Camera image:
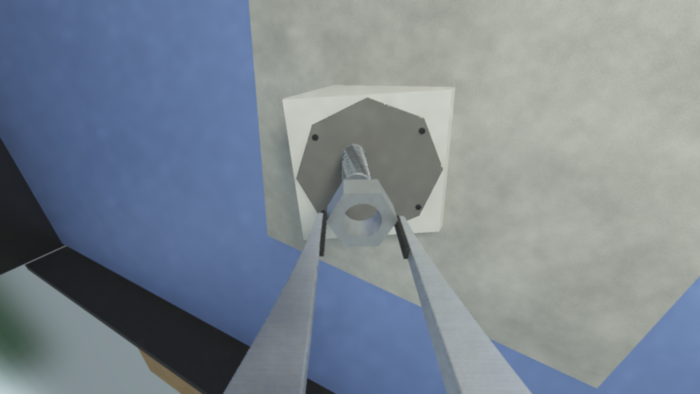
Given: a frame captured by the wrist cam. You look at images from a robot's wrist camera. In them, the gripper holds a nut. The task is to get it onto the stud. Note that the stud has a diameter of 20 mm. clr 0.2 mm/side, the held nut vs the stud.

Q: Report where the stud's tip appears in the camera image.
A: x=357, y=187

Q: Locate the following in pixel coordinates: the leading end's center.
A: x=360, y=205

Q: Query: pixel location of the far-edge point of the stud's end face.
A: x=358, y=199

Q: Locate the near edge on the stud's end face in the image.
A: x=355, y=174

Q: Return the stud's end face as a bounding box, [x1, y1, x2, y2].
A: [343, 174, 371, 199]

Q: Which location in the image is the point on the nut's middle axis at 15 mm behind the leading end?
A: x=361, y=219

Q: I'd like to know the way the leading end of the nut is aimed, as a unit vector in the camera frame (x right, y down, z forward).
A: [-0.03, -0.45, 0.89]

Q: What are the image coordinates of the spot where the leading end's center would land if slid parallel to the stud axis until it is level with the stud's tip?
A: x=358, y=185

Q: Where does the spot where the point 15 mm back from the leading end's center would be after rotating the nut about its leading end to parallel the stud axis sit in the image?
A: x=361, y=219

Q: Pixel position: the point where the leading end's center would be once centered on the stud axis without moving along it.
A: x=359, y=207

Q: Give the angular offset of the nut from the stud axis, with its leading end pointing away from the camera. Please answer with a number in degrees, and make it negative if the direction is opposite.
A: 0.0

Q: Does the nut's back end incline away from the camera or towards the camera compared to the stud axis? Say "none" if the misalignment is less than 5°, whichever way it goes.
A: none

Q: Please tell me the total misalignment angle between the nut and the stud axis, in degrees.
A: 0.0°
